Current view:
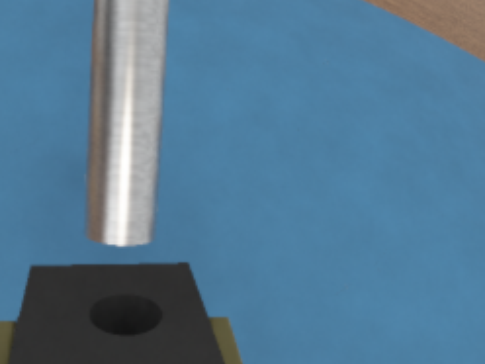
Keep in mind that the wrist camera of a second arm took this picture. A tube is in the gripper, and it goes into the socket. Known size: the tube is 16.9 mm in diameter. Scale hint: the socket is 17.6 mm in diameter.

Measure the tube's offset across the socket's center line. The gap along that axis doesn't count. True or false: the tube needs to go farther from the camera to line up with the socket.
False
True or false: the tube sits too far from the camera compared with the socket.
True
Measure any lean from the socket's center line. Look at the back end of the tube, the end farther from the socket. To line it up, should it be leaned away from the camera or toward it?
Toward it
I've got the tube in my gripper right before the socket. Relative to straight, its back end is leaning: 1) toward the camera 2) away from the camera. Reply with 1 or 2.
2
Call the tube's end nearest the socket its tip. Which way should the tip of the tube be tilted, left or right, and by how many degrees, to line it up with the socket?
Right, 2 degrees
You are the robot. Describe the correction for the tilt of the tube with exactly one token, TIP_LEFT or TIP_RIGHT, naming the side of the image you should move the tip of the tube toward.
TIP_RIGHT
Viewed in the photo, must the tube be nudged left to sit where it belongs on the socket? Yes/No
No
